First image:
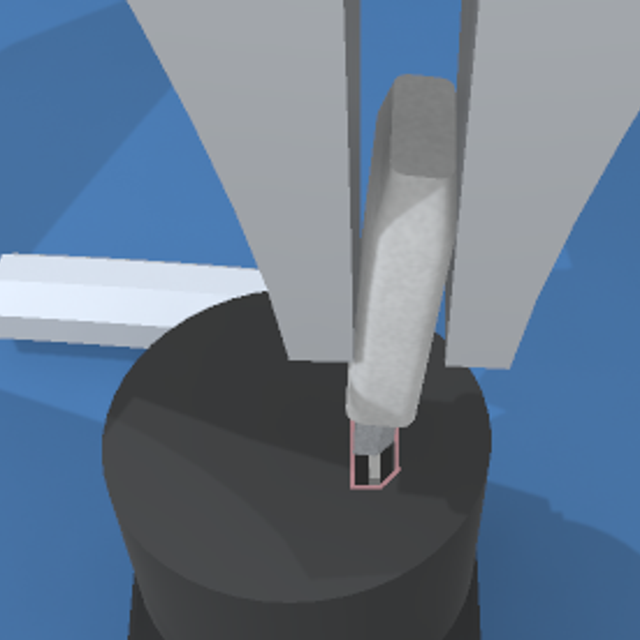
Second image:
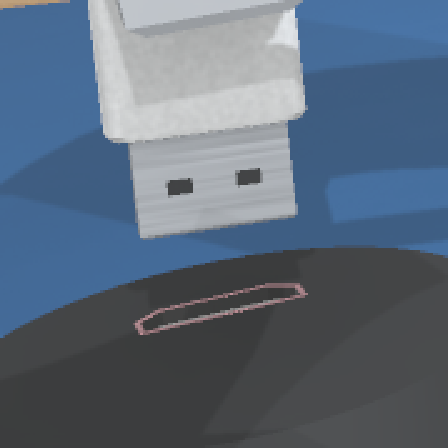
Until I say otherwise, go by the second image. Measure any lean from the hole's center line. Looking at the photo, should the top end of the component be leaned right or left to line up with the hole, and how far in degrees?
Left, 3°

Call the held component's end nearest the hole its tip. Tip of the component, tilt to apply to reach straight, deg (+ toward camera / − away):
-5°

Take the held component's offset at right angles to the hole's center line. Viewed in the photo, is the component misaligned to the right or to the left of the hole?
Right
